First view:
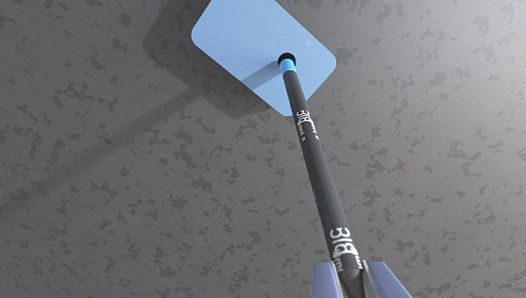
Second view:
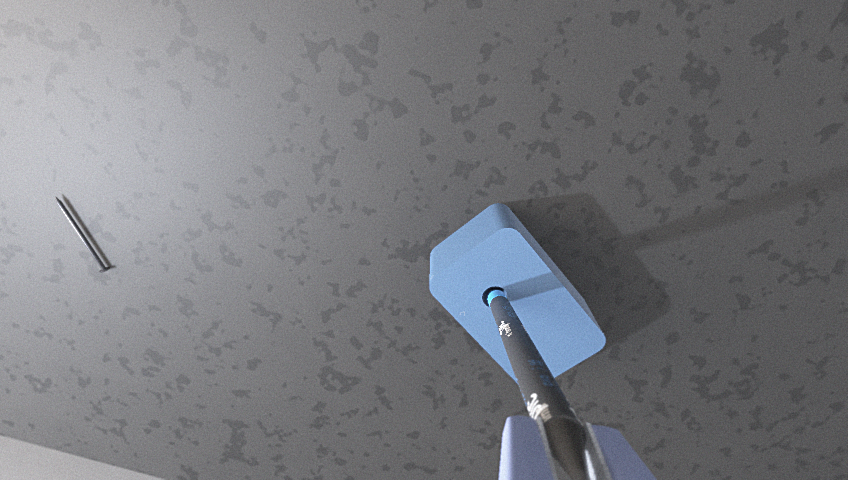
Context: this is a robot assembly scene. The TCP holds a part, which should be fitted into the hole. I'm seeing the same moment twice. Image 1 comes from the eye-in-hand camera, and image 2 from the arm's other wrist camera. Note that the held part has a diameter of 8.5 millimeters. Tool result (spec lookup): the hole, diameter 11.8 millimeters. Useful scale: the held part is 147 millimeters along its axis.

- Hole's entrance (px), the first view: (286, 62)
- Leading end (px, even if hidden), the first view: (286, 64)
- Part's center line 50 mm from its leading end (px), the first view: (300, 111)
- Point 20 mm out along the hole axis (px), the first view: (288, 66)
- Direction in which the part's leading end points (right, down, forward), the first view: [-0.08, -0.68, 0.73]
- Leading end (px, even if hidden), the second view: (496, 298)
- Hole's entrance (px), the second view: (494, 297)
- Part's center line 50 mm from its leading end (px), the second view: (509, 325)
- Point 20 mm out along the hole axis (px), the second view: (500, 321)
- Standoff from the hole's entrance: 3 mm
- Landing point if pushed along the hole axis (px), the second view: (496, 295)
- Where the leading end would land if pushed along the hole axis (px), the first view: (286, 63)
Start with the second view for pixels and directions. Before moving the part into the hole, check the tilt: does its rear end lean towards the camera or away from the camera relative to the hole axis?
Towards
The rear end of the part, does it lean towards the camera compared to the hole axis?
Yes
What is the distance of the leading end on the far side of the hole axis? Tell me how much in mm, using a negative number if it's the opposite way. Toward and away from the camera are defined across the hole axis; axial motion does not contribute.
-1
